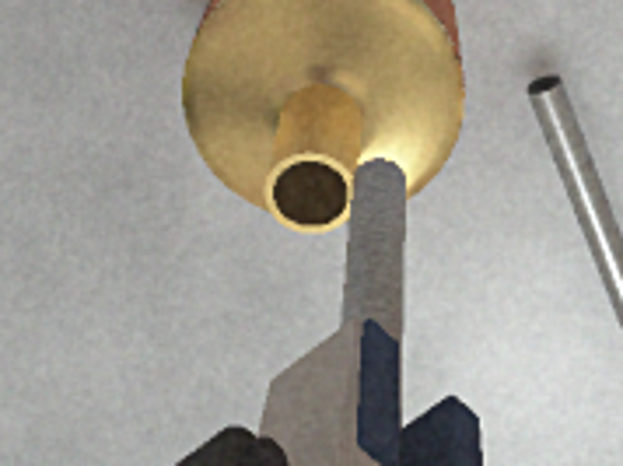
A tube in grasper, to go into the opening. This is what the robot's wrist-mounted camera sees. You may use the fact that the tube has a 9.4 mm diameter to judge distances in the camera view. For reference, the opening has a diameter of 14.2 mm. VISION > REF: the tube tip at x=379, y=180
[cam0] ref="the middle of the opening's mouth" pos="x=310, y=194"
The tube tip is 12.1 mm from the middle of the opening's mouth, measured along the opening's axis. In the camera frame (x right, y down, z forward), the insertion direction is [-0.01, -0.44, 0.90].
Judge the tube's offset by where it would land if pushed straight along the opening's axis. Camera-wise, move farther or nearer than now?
Farther

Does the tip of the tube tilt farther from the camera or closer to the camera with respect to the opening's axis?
closer

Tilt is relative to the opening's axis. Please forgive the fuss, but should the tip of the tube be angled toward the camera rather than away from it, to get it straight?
No
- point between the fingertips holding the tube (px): x=374, y=404
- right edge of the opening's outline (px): x=348, y=197
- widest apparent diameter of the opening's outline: 76 px
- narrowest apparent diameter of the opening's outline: 66 px
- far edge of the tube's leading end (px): x=377, y=201
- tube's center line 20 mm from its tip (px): x=375, y=252
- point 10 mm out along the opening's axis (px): x=306, y=221
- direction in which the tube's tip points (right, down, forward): [0.01, -0.54, 0.84]
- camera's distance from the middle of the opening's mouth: 22.4 cm
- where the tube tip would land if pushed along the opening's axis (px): x=380, y=148
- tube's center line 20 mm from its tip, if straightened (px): x=377, y=240
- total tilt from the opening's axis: 7°
